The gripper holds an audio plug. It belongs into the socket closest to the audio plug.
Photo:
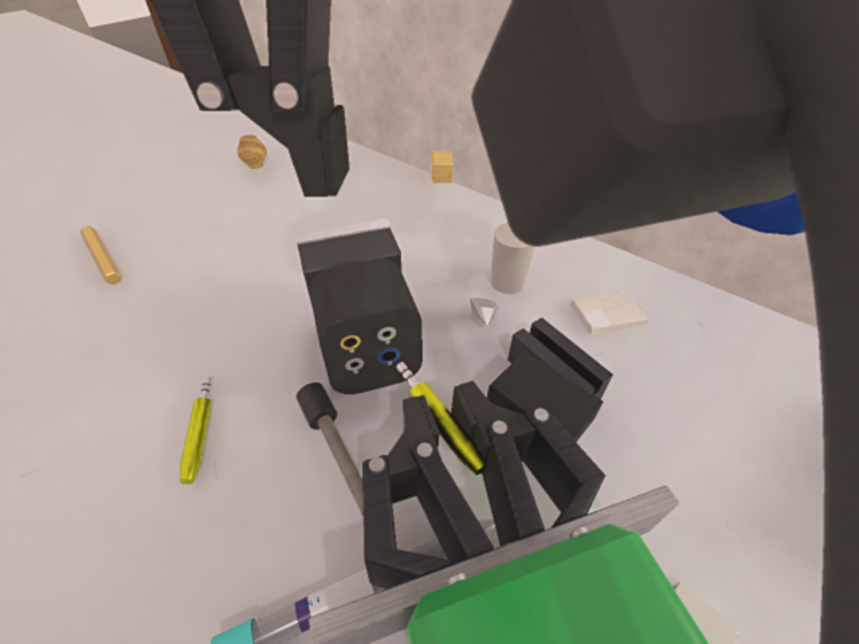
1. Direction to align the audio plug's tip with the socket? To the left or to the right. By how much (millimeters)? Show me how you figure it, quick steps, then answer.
Tip at [399, 364], socket at [386, 334]
Gap along the axis ≈ 17.5 mm
Pushed straight in, it lands at [388, 333]
Its miss has a component of 2.0 px to the right
Scale that way ≈ 2.38 px/mm
Offset = 2.0 / 2.38 = 0.8 mm
So: left, 0.8 mm
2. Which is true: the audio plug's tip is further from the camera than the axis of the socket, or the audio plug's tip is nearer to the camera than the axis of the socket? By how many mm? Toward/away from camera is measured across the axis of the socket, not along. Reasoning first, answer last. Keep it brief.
Tip at [399, 364], socket at [386, 334]
Gap along the axis ≈ 17.5 mm
Pushed straight in, it lands at [388, 333]
Its miss has a component of 0.2 px further from the camera
Scale that way ≈ 1.56 px/mm
Offset = 0.2 / 1.56 = 0.1 mm
So: further, 0.1 mm
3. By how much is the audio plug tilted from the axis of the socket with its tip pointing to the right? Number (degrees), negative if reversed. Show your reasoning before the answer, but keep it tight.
Tip at [399, 364]
50 mm back along its center line: [477, 465]
If it were straight, that would be at [440, 482]
The difference has a component of 40.9 px to the right
At about 3.08 px/mm, that's 40.9 / 3.08 = 13.3 mm
Its rear end leans asin(13.3 / 50) = 15° that way, so its tip points to the left
So: -15
